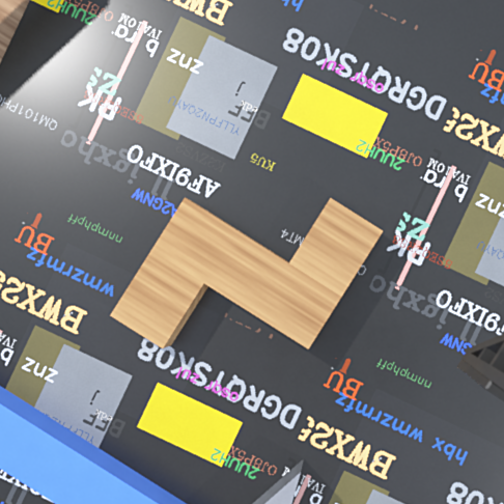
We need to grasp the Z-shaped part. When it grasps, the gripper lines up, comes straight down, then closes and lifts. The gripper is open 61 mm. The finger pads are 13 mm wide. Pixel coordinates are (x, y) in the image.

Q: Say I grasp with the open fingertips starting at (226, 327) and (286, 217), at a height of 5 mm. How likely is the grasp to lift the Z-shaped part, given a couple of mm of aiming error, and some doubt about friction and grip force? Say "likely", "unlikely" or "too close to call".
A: likely
